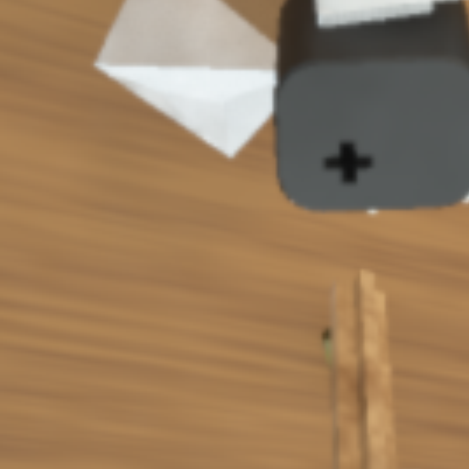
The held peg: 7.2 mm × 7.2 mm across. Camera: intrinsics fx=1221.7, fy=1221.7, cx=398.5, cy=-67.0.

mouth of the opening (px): [348, 162]
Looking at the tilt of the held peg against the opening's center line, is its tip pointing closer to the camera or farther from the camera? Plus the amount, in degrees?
farther, 4°
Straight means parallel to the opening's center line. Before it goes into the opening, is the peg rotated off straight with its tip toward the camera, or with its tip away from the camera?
It's rotated with its tip away from the camera.
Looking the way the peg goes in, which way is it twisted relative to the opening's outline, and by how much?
Clockwise, 24°
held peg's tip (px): [357, 290]
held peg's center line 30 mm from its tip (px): [364, 448]
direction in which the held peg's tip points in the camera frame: [-0.06, -0.34, 0.94]
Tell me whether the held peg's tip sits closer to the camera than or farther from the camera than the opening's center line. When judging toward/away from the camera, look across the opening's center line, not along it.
farther
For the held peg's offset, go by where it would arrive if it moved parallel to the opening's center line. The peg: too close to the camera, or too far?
Too far
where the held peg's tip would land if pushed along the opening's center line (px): [353, 199]
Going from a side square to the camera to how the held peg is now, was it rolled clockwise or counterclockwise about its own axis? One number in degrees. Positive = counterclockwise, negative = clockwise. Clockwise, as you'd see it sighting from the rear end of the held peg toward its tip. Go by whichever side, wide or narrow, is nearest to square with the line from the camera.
-25
